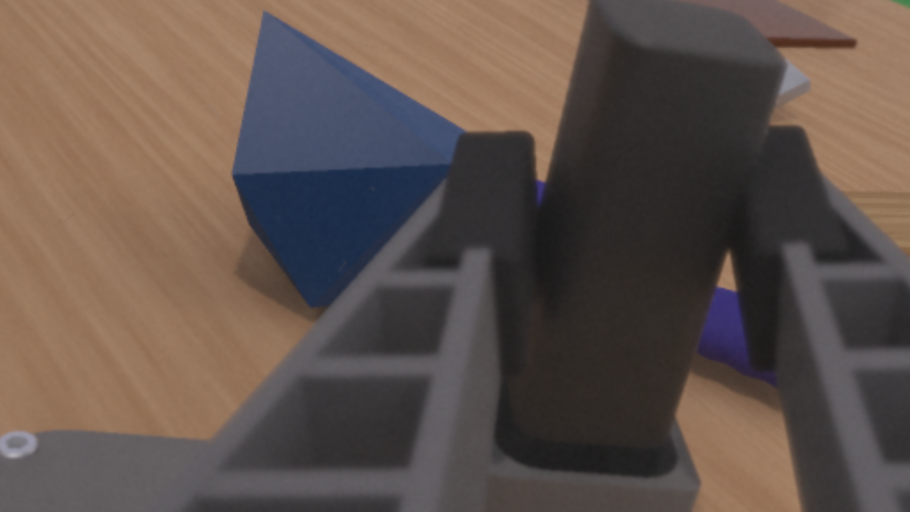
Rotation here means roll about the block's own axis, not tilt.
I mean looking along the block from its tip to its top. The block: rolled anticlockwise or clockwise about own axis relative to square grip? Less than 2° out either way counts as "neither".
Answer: clockwise

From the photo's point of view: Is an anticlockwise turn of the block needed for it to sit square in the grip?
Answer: no
